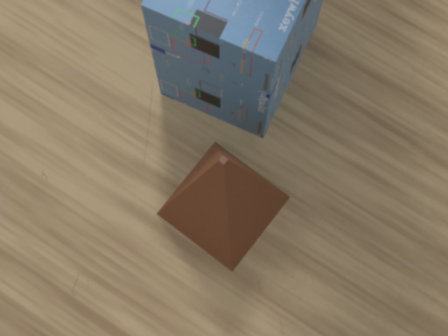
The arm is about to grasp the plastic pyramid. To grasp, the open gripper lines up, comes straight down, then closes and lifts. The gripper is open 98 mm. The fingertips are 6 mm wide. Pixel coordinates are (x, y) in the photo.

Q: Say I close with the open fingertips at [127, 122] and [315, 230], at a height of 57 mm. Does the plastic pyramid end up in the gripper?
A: Yes
